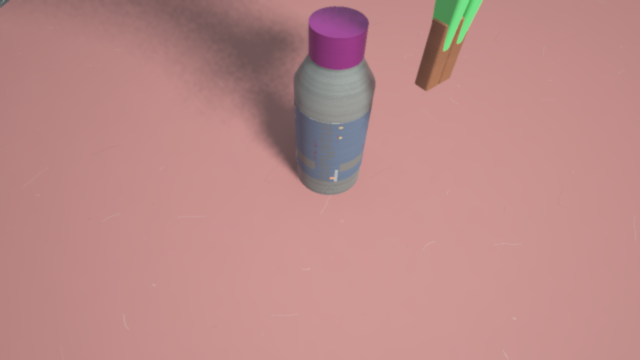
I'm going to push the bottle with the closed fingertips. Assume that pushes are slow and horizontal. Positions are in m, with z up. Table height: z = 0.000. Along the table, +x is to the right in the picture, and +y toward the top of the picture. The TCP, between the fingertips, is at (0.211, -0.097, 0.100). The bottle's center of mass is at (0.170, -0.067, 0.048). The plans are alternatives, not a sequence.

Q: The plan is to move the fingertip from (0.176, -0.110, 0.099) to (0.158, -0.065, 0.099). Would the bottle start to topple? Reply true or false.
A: true

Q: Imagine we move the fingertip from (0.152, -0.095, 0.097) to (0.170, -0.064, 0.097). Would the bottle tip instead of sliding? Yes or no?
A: Yes

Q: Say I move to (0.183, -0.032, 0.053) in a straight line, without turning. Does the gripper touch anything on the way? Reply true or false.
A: true

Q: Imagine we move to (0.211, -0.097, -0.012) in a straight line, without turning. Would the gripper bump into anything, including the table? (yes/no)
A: yes

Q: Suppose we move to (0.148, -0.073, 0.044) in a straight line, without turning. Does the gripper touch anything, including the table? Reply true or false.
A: true
